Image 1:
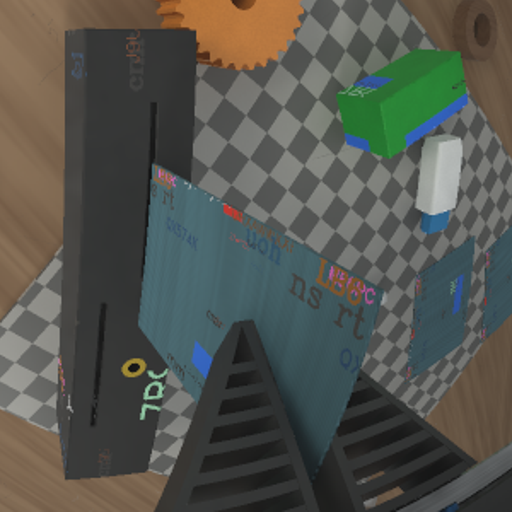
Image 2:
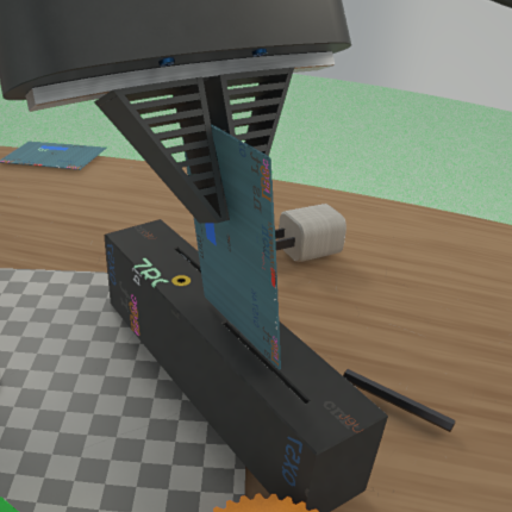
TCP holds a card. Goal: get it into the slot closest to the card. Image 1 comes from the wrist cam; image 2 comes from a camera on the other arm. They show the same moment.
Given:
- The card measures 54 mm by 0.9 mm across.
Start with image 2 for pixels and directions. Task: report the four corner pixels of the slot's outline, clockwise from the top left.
[223, 323], [227, 322], [308, 399], [304, 401]

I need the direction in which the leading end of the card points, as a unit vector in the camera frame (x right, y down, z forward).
[0.09, 0.75, 0.65]

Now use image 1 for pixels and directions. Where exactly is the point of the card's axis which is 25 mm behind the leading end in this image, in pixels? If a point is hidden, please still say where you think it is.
[184, 285]

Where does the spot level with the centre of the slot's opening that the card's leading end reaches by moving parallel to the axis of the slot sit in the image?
[145, 246]

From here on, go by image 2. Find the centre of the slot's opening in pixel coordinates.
[263, 359]

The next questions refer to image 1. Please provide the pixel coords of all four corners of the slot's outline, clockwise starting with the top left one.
[151, 105], [157, 104], [147, 274], [141, 275]

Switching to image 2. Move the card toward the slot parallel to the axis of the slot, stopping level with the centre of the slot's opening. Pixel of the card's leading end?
[239, 335]

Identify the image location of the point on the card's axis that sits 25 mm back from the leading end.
[235, 281]

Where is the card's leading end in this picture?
[240, 330]

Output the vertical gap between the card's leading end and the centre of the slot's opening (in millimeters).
2.4

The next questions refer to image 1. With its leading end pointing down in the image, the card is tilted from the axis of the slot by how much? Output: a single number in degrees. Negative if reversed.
0

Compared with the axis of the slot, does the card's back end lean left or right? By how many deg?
8° right

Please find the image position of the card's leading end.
[147, 249]

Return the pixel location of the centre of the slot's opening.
[150, 194]

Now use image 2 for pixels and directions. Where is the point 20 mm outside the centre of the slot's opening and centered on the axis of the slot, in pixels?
[266, 317]

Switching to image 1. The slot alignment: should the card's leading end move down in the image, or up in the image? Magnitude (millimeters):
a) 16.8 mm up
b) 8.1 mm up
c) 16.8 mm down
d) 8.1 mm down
a

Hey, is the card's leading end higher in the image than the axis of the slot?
No

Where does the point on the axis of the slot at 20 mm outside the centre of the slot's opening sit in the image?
[171, 217]

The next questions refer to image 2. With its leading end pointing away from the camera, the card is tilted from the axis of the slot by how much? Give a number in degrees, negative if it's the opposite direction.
5

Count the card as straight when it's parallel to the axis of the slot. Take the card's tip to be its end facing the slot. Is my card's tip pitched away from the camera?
Yes.
